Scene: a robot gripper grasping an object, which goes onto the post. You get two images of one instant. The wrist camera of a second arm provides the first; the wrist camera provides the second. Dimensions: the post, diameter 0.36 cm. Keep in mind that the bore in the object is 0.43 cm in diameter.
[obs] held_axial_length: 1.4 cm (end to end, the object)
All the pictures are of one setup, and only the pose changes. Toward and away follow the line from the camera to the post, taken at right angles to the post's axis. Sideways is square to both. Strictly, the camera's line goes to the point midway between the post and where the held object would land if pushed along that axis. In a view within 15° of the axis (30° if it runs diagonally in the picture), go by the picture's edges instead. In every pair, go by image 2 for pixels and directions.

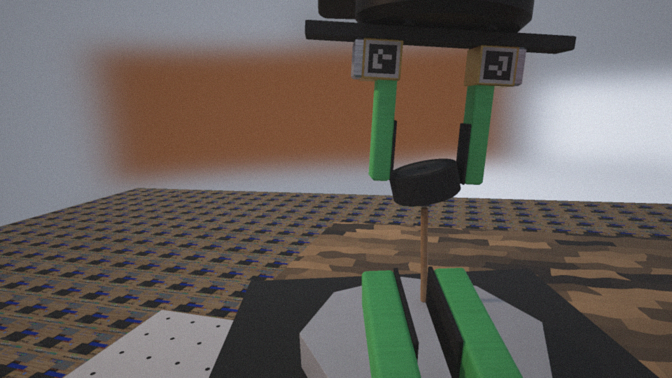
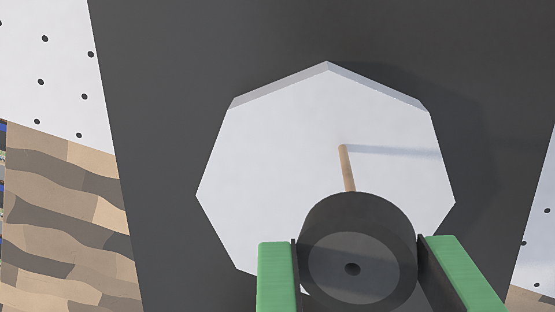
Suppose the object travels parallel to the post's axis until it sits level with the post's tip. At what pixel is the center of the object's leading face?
(355, 225)

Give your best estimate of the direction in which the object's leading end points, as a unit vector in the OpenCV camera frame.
[0.27, -0.42, 0.87]

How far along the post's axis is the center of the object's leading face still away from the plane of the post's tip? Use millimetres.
7 mm

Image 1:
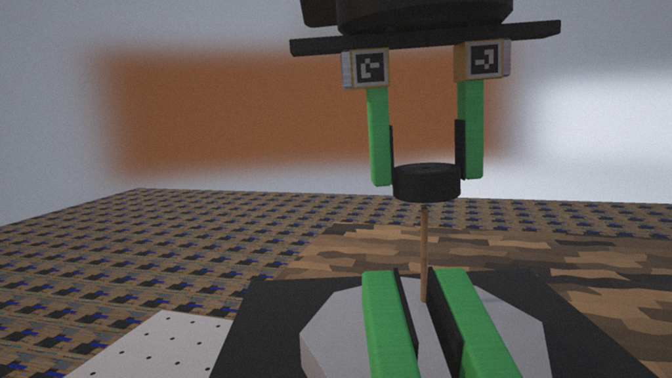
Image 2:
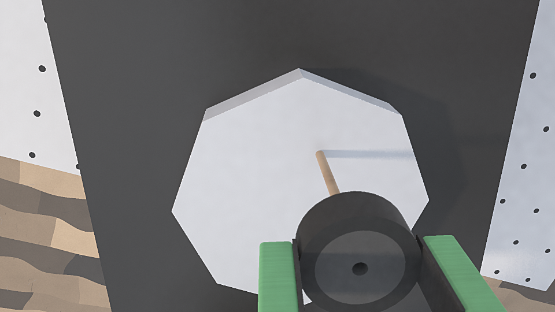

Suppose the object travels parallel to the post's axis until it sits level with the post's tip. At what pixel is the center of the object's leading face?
(345, 226)

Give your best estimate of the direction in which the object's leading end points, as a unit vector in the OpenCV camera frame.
[-0.02, -0.40, 0.92]

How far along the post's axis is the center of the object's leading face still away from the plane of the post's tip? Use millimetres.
7 mm

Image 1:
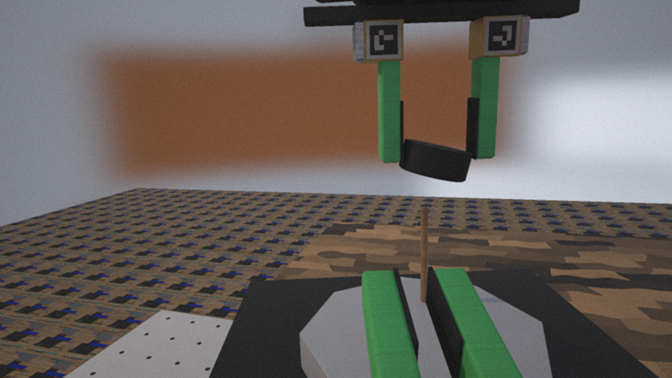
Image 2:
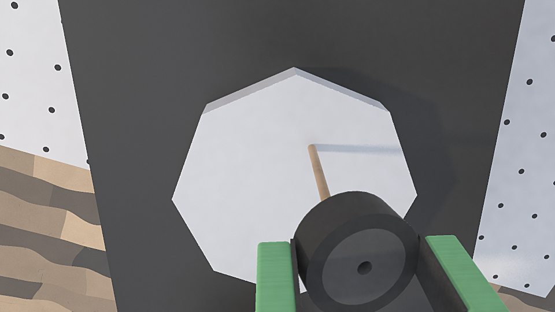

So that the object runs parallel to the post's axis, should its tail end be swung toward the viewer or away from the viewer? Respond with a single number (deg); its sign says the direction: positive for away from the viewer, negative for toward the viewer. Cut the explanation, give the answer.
-4

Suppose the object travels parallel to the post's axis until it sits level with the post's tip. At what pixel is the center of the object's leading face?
(334, 210)

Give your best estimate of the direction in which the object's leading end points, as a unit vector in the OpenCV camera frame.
[-0.26, -0.36, 0.89]

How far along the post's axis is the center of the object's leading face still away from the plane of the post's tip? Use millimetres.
17 mm

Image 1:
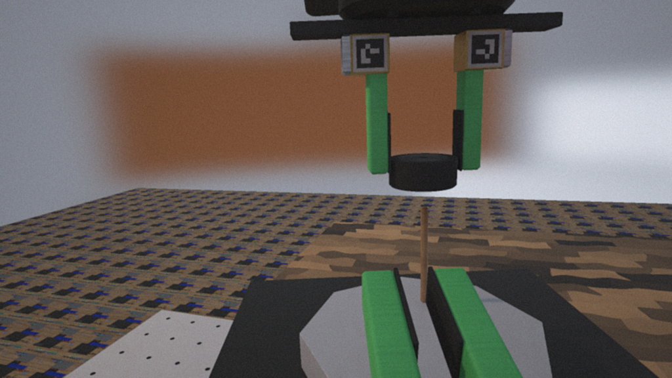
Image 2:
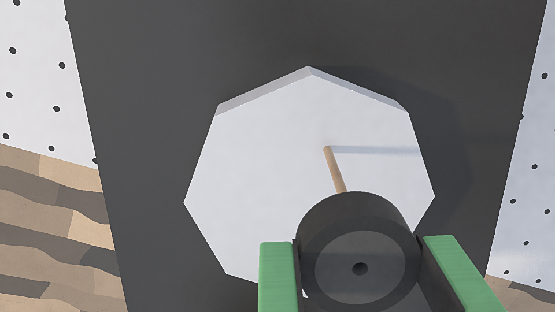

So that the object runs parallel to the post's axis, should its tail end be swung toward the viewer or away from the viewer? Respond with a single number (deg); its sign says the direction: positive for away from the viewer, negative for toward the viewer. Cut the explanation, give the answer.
0

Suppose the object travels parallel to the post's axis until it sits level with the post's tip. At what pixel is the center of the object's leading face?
(343, 217)

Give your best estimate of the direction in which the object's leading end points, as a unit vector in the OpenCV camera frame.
[-0.03, -0.40, 0.92]

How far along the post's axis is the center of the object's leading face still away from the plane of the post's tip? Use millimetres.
12 mm
